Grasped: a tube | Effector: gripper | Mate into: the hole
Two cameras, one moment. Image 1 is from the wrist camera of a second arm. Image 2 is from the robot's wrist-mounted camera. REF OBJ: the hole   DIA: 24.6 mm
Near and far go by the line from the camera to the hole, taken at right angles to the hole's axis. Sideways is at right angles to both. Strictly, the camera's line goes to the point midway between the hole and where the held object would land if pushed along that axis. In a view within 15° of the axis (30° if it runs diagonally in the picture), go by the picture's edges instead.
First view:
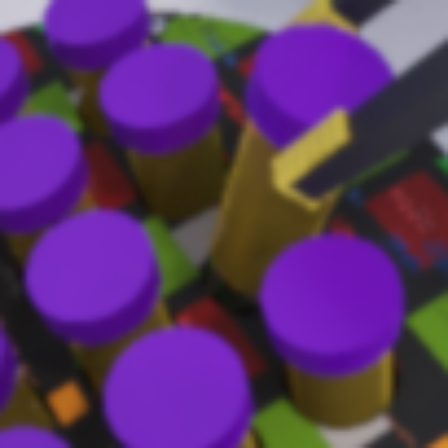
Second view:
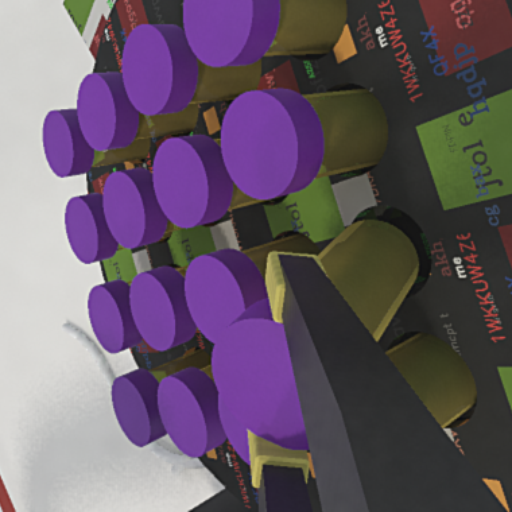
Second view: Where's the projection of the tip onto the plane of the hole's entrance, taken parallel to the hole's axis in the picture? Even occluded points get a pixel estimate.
(388, 253)

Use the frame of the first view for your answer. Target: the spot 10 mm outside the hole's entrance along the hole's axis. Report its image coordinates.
(250, 244)

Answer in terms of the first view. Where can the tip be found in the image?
(255, 256)

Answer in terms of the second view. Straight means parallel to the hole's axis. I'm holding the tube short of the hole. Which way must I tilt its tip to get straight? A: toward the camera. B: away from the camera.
A

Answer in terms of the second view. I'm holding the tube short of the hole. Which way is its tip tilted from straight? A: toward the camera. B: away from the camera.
B

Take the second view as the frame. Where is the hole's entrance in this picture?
(386, 252)

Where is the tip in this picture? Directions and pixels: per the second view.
(376, 257)

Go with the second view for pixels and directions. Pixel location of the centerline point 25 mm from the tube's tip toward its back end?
(342, 300)

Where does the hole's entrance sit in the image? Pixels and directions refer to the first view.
(256, 270)

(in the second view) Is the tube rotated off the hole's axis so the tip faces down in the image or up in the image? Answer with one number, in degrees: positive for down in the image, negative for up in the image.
-13

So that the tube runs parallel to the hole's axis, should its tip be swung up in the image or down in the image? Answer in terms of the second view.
down

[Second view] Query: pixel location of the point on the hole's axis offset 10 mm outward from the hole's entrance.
(362, 261)

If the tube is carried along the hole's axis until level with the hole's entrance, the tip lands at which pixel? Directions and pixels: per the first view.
(258, 269)

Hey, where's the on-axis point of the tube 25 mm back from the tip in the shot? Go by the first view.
(281, 189)

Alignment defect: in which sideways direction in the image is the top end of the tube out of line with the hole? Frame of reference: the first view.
Right

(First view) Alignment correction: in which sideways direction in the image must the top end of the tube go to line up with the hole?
Left
